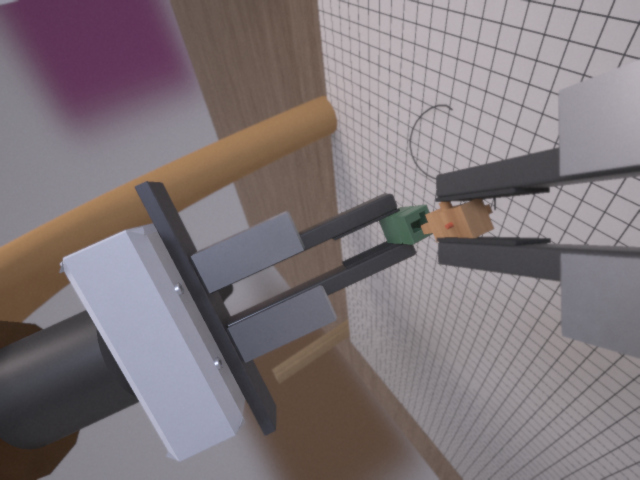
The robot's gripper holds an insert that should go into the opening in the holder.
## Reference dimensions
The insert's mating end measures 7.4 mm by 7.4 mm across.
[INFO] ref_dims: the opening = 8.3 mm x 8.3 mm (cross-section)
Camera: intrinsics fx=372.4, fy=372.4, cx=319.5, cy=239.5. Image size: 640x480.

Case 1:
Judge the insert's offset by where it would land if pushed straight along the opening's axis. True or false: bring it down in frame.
False
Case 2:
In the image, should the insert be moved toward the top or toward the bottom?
Top
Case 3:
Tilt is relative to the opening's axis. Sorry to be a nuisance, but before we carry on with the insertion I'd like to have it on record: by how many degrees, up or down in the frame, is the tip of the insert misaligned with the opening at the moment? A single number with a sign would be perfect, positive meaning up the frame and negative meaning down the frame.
-5.0°
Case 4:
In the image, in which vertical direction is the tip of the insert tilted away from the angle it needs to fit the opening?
Down
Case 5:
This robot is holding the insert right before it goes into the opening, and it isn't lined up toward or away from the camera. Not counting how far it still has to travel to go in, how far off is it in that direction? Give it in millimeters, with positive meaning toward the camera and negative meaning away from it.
+4 mm
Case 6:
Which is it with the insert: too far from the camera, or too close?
Too close to the camera, 4 mm.
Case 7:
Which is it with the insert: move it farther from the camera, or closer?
Move it farther from the camera, 4 mm.
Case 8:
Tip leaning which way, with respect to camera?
Away from the camera.
